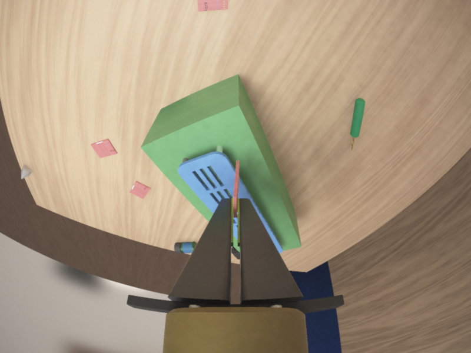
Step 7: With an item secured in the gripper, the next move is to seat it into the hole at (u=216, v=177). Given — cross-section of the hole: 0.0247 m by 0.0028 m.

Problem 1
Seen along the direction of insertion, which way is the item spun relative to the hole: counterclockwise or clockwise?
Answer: It's spun clockwise.
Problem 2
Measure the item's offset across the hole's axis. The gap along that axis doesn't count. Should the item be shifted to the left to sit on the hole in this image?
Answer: Yes
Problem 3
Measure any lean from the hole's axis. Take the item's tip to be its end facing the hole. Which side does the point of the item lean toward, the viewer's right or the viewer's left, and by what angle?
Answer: The viewer's right, 2.9°
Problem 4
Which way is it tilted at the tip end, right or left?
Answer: right
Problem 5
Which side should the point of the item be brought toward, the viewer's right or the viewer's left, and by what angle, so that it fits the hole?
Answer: The viewer's left, 2.9°
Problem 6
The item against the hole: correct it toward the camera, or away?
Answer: away
